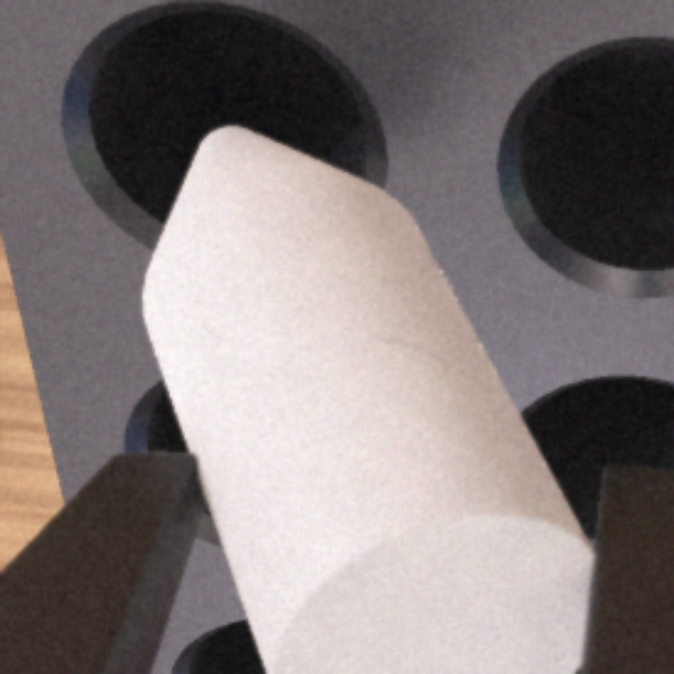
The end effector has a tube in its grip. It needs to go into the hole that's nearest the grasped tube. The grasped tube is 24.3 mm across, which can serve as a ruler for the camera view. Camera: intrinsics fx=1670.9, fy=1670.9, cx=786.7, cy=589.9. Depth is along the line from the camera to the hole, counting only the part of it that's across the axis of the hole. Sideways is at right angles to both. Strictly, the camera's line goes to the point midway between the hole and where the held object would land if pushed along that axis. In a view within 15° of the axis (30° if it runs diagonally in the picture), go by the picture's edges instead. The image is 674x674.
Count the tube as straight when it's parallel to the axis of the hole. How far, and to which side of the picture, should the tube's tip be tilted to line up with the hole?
19° to the right
